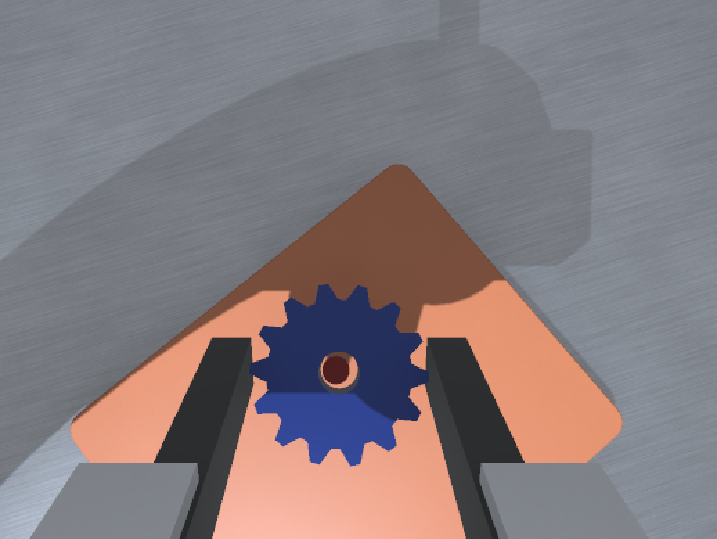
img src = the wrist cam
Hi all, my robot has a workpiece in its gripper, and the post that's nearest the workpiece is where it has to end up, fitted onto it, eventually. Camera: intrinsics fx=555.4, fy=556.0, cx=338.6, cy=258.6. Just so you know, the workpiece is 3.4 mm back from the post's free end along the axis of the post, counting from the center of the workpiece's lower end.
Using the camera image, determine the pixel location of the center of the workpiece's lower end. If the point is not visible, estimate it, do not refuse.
[339, 369]
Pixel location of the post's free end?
[335, 370]
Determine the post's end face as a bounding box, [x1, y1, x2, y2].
[322, 356, 349, 384]
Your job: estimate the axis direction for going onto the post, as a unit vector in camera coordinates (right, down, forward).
[0.00, 0.15, 0.99]
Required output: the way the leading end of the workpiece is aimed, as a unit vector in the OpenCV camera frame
[0.00, 0.15, 0.99]
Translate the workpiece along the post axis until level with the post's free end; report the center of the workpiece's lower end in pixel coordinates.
[339, 368]
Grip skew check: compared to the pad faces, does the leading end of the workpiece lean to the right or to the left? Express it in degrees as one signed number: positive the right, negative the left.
0.1
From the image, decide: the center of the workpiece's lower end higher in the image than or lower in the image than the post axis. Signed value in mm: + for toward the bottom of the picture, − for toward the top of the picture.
-0.4
